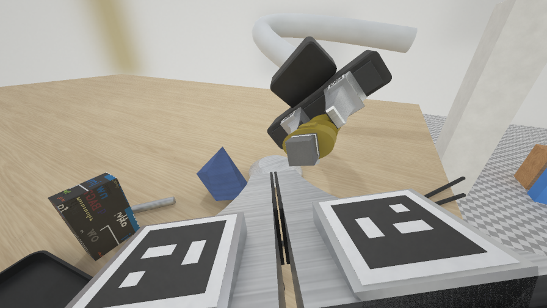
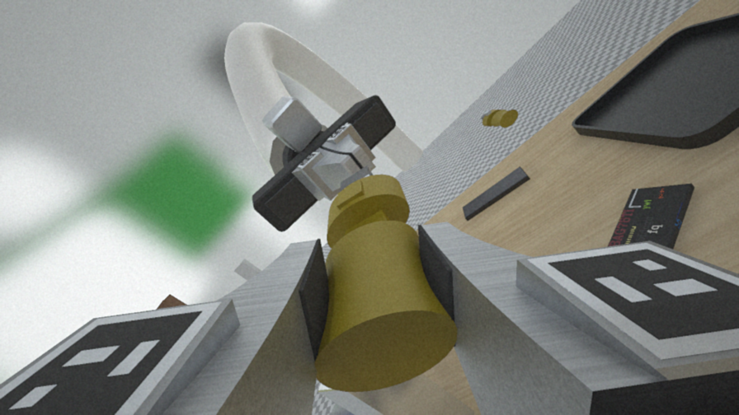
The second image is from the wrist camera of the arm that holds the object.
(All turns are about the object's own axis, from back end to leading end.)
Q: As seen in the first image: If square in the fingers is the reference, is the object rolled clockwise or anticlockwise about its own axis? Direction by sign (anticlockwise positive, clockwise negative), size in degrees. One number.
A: -26

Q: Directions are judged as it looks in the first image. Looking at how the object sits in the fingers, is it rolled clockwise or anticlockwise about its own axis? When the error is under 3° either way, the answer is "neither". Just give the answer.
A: Clockwise
